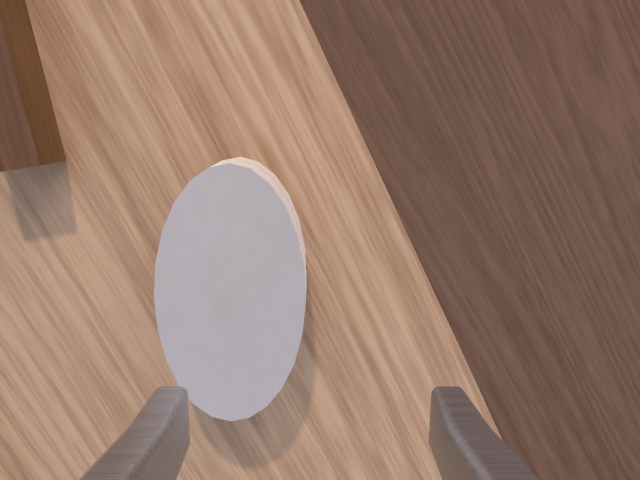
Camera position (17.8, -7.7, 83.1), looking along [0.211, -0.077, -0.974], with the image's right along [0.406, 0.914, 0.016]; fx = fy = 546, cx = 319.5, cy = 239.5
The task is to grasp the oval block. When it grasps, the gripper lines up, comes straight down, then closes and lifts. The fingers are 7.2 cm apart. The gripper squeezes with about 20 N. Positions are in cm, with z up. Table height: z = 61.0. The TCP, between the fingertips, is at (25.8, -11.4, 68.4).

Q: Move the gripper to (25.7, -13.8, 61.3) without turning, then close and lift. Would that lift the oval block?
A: Yes

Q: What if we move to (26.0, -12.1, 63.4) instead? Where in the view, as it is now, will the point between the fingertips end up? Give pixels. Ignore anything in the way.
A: (296, 359)

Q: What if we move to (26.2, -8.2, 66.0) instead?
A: (399, 353)

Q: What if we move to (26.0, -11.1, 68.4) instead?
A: (320, 421)

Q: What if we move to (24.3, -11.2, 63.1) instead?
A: (298, 310)
